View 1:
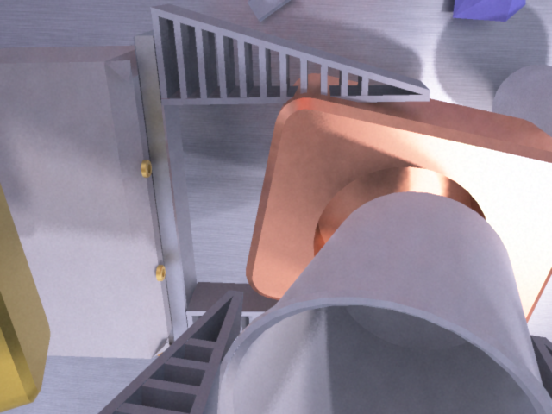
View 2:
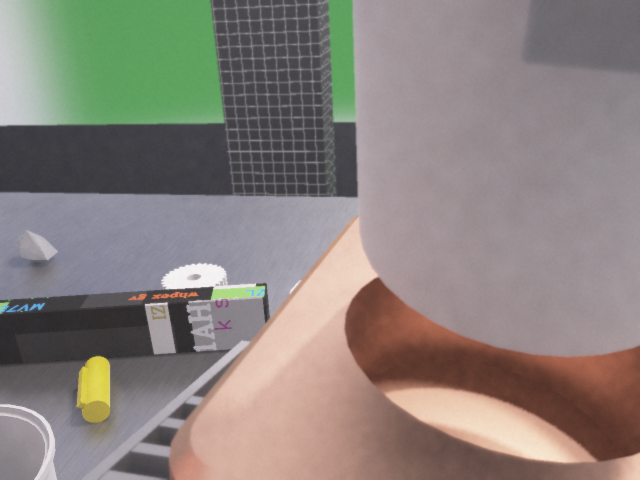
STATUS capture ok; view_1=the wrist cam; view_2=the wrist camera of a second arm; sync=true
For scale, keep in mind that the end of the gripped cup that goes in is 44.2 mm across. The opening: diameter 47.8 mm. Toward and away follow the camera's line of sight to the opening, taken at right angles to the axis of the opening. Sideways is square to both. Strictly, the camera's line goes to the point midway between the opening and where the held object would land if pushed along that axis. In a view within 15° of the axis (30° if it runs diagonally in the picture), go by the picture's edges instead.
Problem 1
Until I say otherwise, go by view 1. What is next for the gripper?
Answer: Swing the gripped cup's rear end 12.6° to the right and 5.1° further from the camera, pivoting on its leading end. Shift the gripped cup 0.0024 m to the left. Then slide it straight in.

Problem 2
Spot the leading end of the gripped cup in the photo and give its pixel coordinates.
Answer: (415, 275)

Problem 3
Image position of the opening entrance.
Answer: (399, 248)

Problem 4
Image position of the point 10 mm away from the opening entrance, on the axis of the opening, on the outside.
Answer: (403, 266)

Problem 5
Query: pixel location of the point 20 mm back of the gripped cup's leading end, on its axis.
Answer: (404, 319)

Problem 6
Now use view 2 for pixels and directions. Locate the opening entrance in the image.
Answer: (506, 336)

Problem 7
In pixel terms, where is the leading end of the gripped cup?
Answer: (518, 231)

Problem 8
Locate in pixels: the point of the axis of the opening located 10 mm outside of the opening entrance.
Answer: (520, 277)

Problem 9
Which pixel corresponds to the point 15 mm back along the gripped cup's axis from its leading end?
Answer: (543, 136)

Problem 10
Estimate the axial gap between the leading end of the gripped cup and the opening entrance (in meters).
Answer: 0.0159

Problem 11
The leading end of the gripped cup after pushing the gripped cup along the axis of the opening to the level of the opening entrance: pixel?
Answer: (497, 327)

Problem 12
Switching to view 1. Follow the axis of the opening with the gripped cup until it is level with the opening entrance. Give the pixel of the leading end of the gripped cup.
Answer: (407, 245)
